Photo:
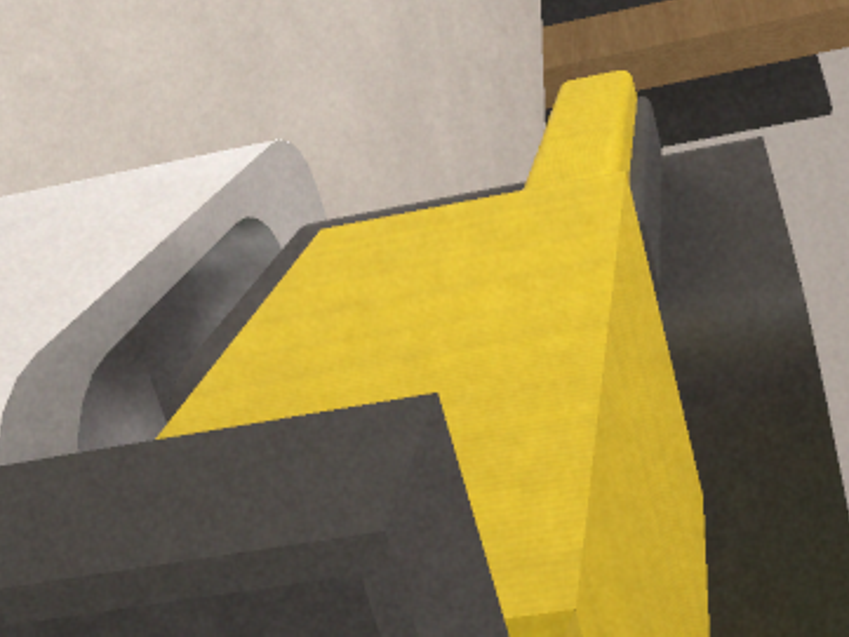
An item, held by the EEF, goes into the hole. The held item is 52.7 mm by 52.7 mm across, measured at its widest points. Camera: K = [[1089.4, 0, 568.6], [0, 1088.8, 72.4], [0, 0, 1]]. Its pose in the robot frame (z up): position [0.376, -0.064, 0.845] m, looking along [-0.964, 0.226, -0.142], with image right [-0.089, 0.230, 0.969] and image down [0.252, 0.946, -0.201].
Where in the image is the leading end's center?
(314, 483)
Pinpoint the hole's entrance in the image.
(250, 483)
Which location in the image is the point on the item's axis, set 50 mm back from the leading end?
(723, 419)
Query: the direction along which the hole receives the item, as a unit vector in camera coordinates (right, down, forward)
[-0.97, 0.20, 0.14]
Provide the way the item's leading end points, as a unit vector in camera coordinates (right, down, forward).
[-0.97, 0.20, 0.14]
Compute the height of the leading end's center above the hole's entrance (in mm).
8 mm
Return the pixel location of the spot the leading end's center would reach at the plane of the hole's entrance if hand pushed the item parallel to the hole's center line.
(250, 493)
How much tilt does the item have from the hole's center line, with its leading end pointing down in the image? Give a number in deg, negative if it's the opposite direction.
-0.1
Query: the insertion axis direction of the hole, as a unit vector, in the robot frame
[0.00, 0.00, -1.00]
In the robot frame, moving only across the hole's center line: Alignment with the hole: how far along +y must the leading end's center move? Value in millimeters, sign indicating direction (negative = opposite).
-1
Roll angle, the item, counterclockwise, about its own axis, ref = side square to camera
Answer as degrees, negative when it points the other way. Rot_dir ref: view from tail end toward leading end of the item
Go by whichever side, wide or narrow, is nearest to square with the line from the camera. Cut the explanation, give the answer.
32.0
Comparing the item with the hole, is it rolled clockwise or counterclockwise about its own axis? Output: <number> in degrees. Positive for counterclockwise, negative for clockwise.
0.0
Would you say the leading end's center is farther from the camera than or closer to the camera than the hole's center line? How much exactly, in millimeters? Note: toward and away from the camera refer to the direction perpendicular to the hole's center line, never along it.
0 mm
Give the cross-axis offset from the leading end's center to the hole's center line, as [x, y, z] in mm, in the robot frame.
[-0.8, -1.0, 0.0]
